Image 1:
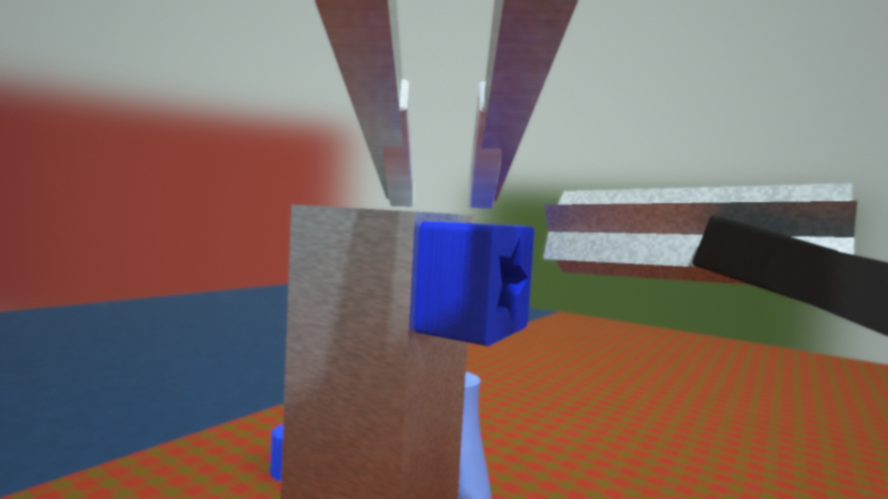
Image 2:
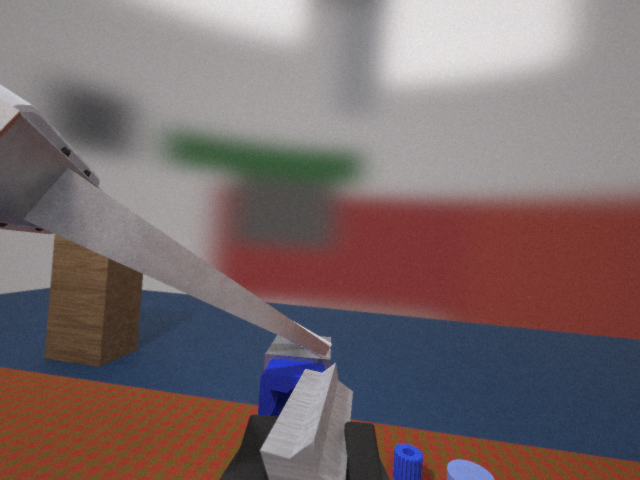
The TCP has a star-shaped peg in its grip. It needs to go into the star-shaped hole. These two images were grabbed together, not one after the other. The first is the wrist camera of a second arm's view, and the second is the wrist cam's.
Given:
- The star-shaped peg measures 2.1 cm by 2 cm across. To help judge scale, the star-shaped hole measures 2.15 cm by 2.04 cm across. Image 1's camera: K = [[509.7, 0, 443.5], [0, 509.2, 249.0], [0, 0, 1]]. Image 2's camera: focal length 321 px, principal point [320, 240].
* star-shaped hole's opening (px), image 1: [511, 281]
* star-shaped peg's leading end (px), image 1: [557, 231]
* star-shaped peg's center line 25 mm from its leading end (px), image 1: [663, 233]
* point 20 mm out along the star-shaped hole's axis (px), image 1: [598, 292]
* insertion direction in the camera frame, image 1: [-0.88, -0.08, 0.48]
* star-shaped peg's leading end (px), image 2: [325, 387]
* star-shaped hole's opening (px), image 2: [290, 407]
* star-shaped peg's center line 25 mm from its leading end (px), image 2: [316, 417]
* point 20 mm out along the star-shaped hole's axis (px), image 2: [282, 434]
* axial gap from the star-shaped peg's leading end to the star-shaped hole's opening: 6 mm
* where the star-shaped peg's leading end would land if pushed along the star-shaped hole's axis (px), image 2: [326, 381]
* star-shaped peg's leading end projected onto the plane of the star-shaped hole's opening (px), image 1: [535, 230]

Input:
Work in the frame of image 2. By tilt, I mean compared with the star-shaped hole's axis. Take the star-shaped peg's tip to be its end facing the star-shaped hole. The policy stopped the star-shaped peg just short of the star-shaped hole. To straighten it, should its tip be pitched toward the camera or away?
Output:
Its tip should be pitched toward the camera.

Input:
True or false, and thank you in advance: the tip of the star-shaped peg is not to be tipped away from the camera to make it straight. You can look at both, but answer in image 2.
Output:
True

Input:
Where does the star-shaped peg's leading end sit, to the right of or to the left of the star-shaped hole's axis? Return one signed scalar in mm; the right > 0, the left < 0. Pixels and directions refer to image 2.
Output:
+13

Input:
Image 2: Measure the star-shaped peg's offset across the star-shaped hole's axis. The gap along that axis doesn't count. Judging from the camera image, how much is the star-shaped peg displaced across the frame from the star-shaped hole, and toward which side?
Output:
13 mm toward the right

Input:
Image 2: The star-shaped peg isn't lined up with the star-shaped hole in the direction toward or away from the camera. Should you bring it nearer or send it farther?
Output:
Farther

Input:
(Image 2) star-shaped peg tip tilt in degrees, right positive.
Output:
6

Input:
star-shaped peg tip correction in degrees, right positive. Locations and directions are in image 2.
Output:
-6

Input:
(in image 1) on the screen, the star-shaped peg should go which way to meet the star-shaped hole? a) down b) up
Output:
a

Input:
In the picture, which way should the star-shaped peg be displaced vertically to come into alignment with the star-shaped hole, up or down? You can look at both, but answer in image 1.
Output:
Down

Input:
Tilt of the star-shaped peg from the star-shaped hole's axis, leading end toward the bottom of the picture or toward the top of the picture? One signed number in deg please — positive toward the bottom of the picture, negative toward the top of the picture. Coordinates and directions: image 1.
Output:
+2
